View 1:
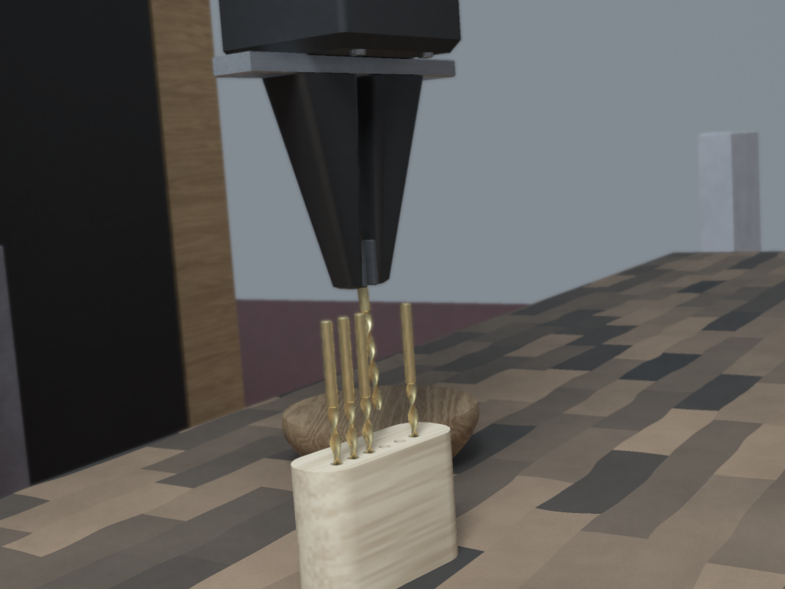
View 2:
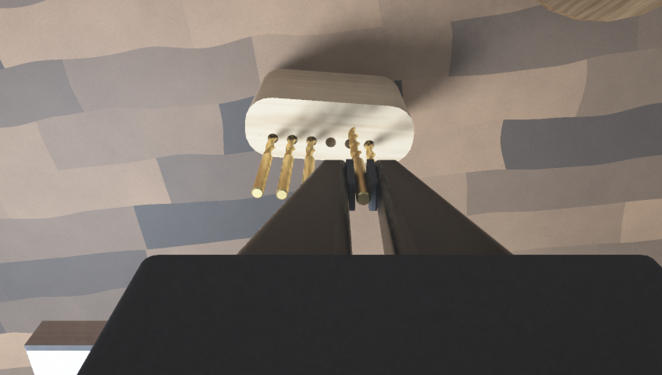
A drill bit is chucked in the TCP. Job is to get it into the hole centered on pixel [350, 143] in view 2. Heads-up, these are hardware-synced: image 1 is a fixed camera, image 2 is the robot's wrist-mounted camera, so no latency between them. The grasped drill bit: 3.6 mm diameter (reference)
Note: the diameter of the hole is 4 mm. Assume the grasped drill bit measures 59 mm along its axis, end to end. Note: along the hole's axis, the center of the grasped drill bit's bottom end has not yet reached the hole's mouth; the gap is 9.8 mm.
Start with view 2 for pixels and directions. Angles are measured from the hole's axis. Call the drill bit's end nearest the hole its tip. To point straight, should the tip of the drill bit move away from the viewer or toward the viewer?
toward

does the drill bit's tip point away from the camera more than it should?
yes

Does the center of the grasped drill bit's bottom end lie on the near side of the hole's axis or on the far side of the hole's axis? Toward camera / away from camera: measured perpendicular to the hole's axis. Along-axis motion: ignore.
Near side

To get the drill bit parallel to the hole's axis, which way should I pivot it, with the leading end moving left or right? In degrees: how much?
1° right

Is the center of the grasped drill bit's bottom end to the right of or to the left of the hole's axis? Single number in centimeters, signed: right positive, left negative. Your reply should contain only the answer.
0.1

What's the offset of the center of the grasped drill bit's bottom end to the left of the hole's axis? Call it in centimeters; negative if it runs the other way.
-0.1
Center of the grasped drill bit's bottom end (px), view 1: [378, 409]
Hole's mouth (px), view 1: [399, 441]
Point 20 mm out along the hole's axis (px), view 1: [395, 381]
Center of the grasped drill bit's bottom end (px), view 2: [352, 131]
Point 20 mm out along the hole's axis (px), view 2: [352, 165]
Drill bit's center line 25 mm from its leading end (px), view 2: [356, 154]
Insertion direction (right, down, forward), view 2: [0.00, -0.44, 0.90]
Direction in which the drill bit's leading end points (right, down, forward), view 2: [-0.01, -0.37, 0.93]
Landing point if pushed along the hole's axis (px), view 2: [351, 122]
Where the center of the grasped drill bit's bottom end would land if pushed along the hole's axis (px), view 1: [380, 438]

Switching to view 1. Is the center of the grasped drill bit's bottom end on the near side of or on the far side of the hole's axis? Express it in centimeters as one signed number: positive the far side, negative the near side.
0.6

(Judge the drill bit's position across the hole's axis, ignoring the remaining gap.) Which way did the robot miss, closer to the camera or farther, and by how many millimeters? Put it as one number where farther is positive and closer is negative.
+6 mm
